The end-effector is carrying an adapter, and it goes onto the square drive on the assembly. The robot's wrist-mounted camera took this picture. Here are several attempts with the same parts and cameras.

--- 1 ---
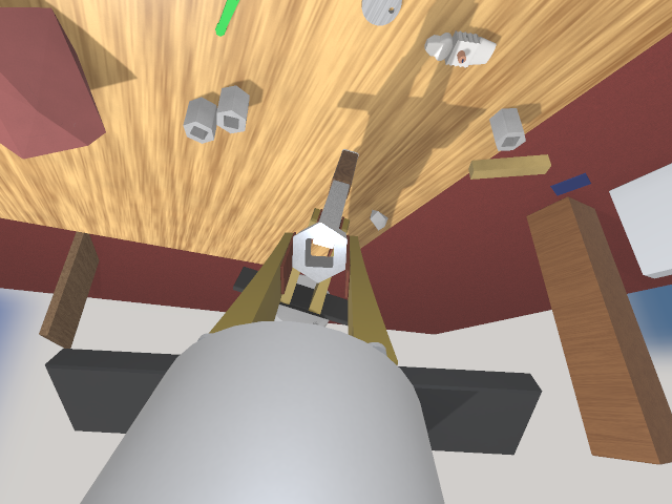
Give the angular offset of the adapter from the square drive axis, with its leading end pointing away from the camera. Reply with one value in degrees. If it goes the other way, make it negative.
27.5
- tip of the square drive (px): [325, 237]

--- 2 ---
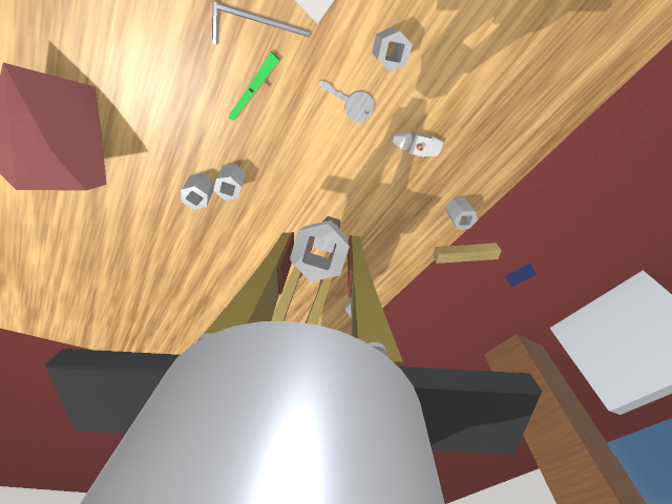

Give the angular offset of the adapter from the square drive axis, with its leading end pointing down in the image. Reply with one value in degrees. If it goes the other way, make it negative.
0.1

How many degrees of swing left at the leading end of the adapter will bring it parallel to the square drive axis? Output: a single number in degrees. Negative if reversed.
0.4
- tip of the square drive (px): [325, 240]

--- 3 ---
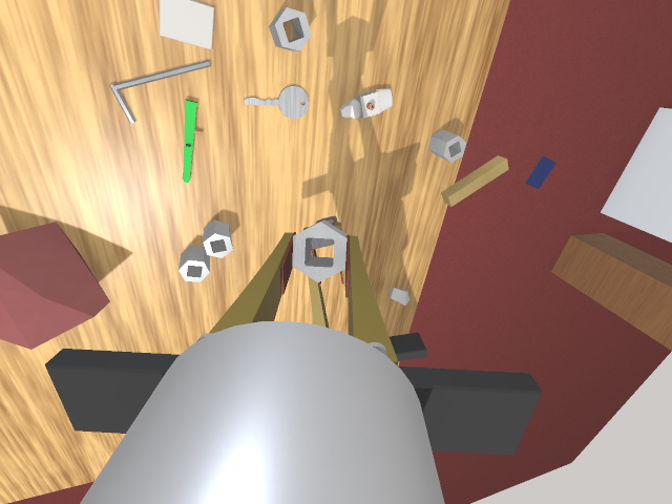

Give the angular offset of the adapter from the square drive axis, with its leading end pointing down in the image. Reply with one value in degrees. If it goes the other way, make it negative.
0.0

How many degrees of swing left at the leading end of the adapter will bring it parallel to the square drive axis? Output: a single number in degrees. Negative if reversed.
0.0
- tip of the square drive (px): [321, 236]

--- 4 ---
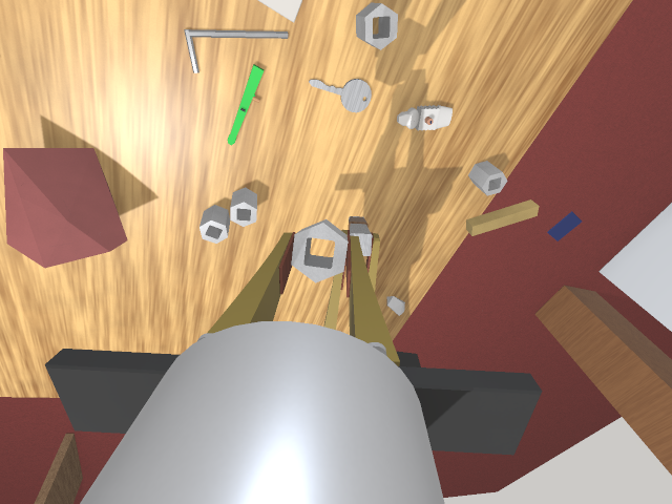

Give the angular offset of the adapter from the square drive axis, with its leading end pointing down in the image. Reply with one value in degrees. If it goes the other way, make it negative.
0.9

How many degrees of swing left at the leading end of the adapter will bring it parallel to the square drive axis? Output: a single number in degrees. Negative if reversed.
-1.9
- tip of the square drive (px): [360, 244]

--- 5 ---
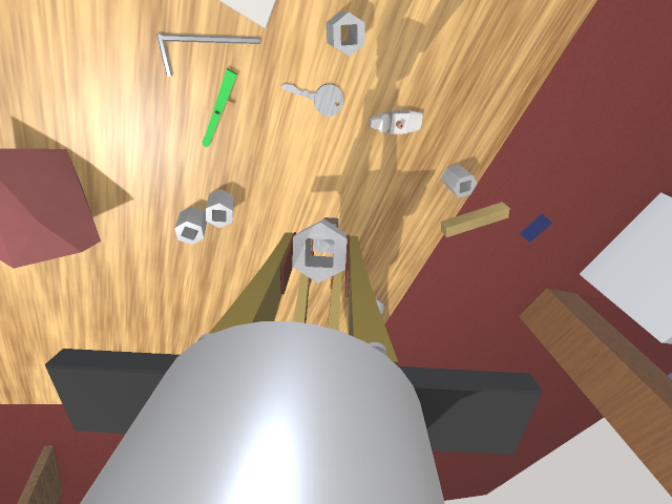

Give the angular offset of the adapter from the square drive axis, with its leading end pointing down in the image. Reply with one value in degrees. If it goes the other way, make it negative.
0.0

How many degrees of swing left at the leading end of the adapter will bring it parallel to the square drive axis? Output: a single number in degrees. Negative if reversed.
0.0
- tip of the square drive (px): [324, 241]

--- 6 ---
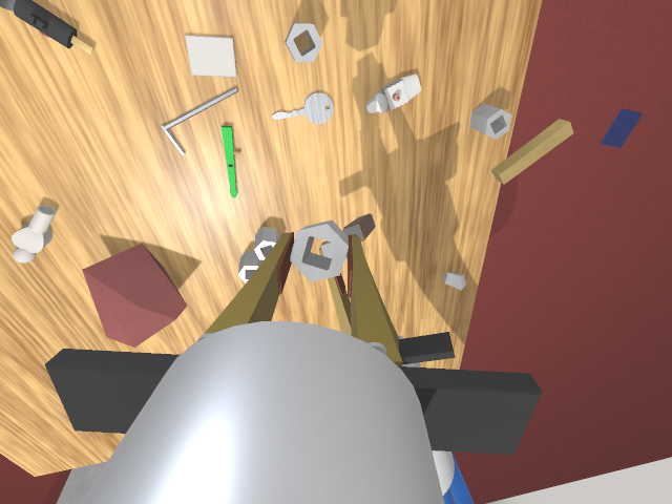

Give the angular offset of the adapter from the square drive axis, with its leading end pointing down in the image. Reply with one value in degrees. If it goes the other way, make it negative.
4.1

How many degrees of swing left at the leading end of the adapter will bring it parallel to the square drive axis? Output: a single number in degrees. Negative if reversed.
-10.1
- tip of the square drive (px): [333, 252]

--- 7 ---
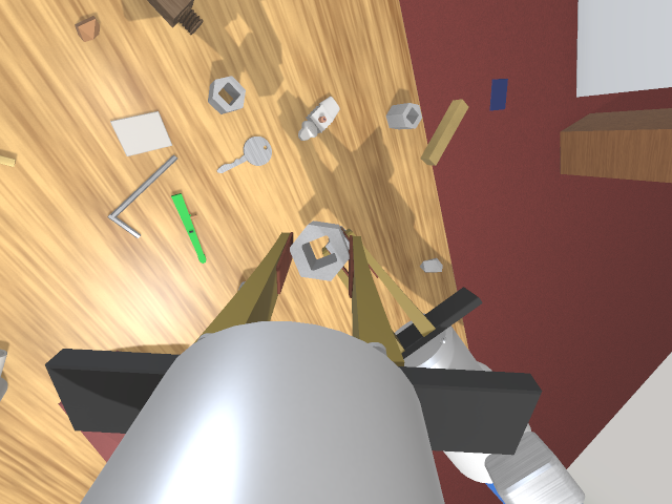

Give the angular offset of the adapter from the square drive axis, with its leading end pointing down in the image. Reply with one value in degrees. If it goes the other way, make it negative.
-2.9

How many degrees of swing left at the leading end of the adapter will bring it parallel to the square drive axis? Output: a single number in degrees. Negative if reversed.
-0.1
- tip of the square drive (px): [339, 247]
